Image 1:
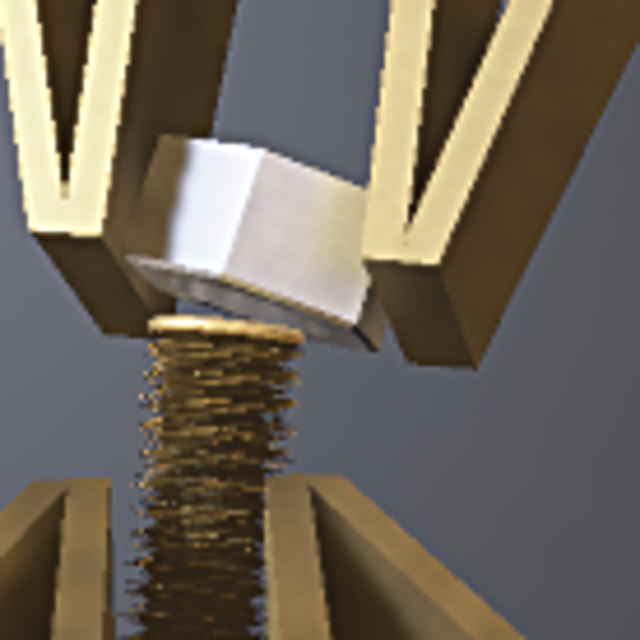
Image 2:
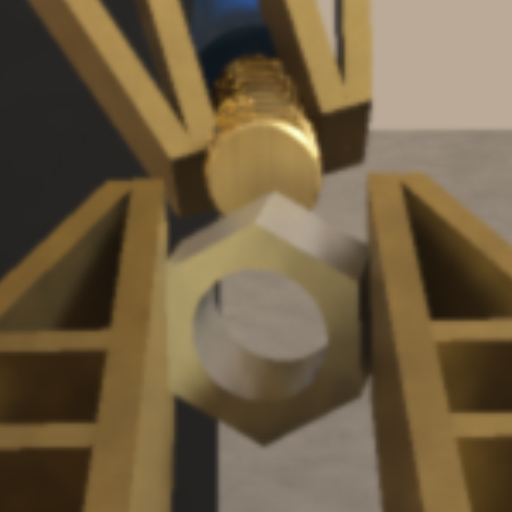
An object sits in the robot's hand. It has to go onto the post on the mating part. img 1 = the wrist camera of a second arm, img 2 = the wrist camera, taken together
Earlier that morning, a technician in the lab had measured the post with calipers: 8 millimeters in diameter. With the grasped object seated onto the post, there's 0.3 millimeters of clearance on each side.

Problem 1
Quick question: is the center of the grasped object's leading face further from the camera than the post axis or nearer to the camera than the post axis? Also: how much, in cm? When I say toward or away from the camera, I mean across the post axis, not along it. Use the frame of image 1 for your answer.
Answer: further, 0.75 cm

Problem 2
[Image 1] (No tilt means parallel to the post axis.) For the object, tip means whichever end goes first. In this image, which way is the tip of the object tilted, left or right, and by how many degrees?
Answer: Left, 13 degrees

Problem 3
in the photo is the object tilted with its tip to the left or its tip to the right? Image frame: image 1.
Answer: left
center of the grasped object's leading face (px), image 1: (249, 307)
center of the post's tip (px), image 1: (227, 325)
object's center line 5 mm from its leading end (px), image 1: (279, 216)
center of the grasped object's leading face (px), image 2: (278, 297)
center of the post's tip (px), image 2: (263, 178)
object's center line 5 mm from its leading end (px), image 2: (264, 325)
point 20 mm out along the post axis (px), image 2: (268, 254)
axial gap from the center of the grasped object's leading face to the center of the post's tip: 0.17 cm
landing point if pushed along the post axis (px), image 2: (278, 290)
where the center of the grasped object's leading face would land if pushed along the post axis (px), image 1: (246, 340)
